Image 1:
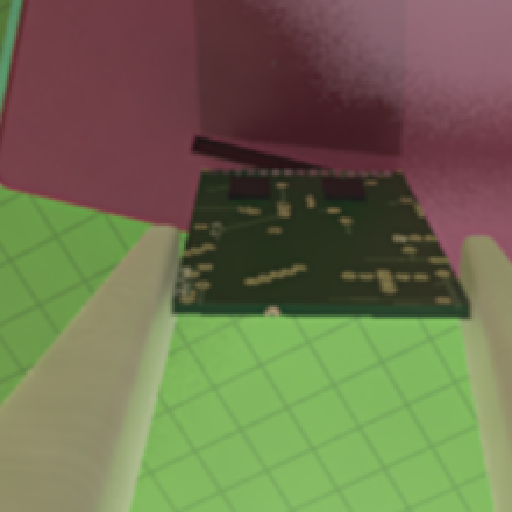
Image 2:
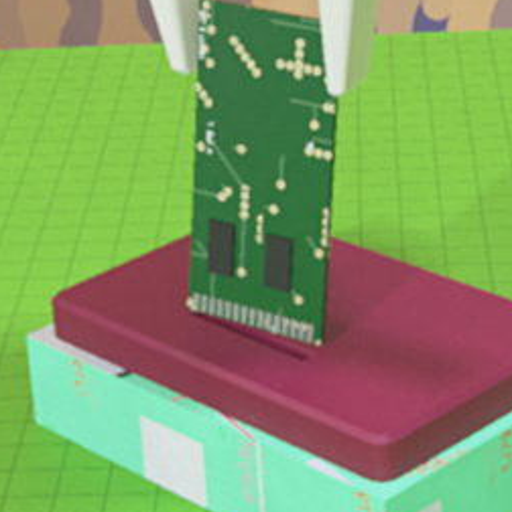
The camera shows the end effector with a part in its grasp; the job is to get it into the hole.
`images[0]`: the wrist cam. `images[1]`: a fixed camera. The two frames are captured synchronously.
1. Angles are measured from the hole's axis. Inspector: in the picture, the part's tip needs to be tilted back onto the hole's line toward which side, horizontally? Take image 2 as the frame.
Right
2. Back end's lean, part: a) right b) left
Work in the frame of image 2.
a
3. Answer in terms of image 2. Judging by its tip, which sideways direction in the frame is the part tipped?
Left
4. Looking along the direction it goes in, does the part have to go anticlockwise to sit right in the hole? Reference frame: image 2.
No
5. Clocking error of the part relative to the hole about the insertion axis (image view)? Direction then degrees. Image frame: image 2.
CCW 13 deg
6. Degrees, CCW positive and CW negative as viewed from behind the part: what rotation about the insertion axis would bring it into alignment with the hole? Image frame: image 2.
-13°
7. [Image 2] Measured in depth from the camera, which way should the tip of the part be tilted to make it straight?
Away from the camera
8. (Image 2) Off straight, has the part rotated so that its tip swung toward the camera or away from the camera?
Toward the camera
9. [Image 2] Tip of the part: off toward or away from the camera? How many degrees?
Toward, 5°
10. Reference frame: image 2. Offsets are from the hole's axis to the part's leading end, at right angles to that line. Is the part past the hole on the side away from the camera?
No
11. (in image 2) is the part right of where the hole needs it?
yes
